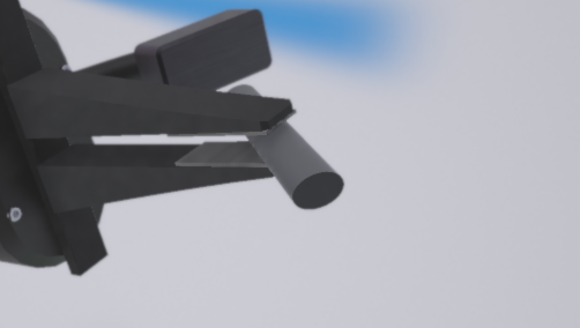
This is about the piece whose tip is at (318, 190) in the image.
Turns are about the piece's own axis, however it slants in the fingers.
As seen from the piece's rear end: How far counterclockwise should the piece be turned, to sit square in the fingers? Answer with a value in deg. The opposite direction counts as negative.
6.3
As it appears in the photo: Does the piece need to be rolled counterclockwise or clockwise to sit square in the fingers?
Clockwise
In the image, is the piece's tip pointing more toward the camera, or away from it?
Toward
